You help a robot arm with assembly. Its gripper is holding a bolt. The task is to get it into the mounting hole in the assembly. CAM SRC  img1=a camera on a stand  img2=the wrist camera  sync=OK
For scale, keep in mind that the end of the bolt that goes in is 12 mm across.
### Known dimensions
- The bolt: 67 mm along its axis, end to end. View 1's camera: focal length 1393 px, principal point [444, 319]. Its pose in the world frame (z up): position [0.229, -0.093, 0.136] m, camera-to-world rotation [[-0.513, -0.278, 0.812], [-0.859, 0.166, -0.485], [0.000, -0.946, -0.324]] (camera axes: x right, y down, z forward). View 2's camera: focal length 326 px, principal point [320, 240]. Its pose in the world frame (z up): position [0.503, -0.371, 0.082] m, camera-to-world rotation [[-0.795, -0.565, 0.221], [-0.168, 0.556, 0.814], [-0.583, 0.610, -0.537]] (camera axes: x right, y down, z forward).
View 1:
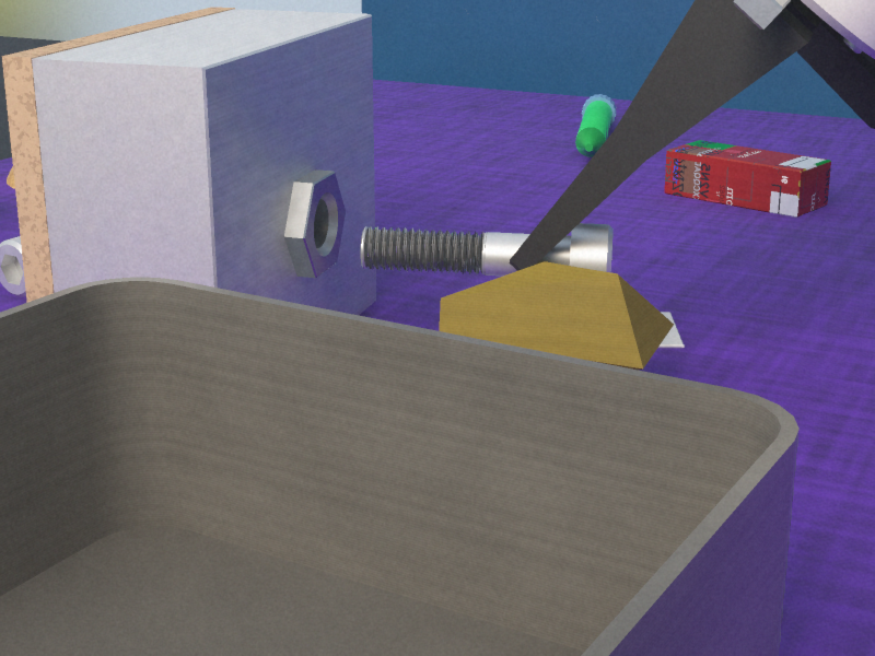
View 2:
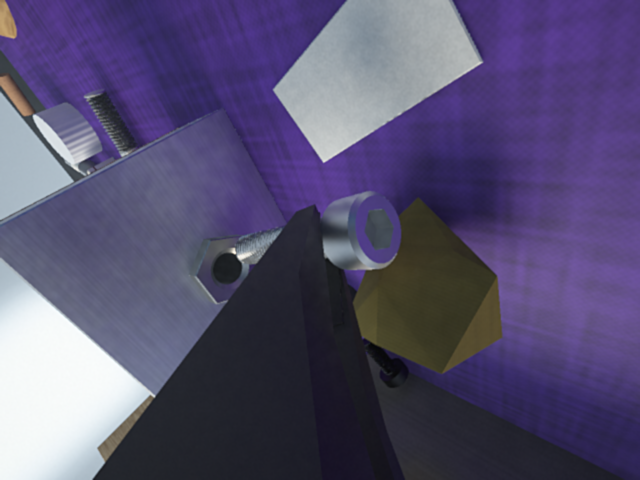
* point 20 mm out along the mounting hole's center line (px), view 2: [258, 275]
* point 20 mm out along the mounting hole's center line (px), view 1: [396, 230]
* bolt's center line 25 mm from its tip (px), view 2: [283, 244]
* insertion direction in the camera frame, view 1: [-0.95, -0.10, 0.28]
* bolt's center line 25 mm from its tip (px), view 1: [455, 252]
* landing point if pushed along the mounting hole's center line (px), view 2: [236, 247]
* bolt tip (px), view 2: [248, 249]

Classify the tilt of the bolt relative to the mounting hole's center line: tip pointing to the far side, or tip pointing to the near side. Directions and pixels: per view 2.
far side

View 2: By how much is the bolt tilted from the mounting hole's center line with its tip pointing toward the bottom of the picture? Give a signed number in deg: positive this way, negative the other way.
+7

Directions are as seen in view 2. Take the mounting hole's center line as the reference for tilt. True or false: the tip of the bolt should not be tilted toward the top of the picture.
False
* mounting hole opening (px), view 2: [230, 268]
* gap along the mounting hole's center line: 8.7 mm
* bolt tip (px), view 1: [364, 247]

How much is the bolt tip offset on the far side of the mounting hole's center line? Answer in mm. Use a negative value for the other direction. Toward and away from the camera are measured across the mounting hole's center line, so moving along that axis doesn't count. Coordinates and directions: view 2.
+0.7
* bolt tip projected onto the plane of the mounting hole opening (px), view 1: [334, 245]
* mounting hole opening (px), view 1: [326, 224]
